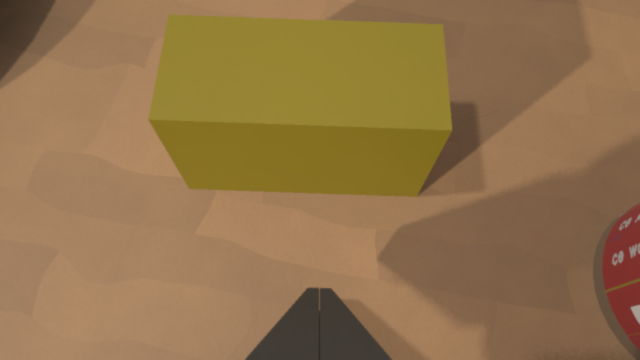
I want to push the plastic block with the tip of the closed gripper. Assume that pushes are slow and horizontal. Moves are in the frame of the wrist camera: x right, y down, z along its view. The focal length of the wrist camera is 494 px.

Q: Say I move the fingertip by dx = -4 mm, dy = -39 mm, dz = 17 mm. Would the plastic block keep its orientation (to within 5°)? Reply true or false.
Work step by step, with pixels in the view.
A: The push goes from (319, 295) to (304, 142).
In the view, it goes mostly up.
The center of mass is at (304, 114). Projected to the push's height, it's at (304, 124).
The push's line passes through the center of mass.
Pushing up, through the center of mass, slides it with almost no turn.
Answer: true
